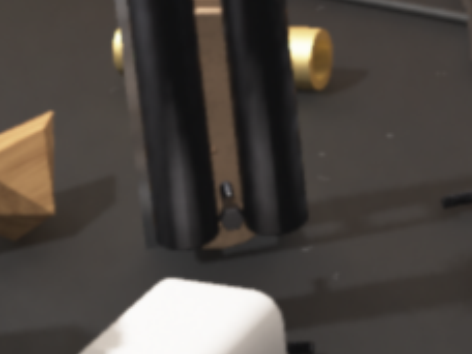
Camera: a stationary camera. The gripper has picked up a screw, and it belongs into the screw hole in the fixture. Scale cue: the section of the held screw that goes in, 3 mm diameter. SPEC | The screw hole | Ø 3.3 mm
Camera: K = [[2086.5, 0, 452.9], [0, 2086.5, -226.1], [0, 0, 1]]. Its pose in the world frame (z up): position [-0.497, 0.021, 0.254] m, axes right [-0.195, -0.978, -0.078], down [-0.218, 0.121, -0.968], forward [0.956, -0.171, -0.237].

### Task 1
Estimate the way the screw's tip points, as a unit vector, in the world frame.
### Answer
[1.00, -0.01, -0.01]

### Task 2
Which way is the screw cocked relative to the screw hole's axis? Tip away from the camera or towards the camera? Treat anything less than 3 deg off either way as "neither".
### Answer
neither

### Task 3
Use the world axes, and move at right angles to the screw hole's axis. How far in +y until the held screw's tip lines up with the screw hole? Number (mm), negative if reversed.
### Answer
2.0

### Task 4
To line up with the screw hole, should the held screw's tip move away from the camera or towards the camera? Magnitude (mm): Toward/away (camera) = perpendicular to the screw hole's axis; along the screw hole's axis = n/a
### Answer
towards, 1.9 mm
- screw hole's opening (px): (209,151)
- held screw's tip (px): (225,187)
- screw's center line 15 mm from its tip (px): (231,216)
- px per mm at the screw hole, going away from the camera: 4.2
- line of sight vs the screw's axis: 24 deg
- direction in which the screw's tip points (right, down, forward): [-0.19, -0.21, 0.96]
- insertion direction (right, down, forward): [-0.19, -0.22, 0.96]
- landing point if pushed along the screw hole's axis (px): (218,157)
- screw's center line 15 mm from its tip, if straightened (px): (232,216)
